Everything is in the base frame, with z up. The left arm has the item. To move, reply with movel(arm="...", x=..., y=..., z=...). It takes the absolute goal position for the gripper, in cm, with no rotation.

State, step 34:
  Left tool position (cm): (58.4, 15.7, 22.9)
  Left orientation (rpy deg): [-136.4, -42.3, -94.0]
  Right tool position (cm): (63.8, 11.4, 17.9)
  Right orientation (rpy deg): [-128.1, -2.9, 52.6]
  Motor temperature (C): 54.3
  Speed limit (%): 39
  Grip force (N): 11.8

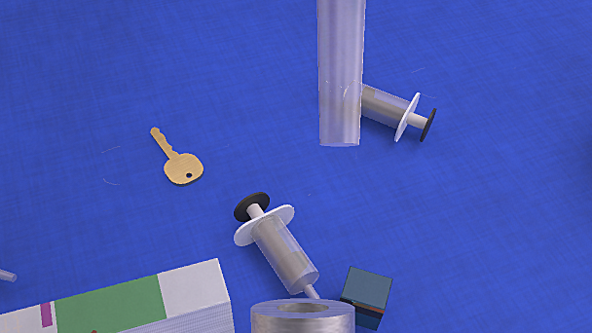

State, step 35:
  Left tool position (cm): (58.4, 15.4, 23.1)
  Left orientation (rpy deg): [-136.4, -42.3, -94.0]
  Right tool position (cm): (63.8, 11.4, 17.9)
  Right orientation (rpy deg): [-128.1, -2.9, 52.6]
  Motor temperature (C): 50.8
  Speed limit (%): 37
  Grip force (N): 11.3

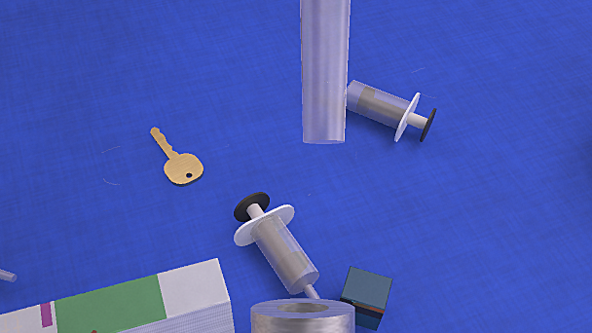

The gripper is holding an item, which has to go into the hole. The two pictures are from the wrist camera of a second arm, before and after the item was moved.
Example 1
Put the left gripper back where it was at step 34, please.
movel(arm="left", x=58.4, y=15.7, z=22.9)
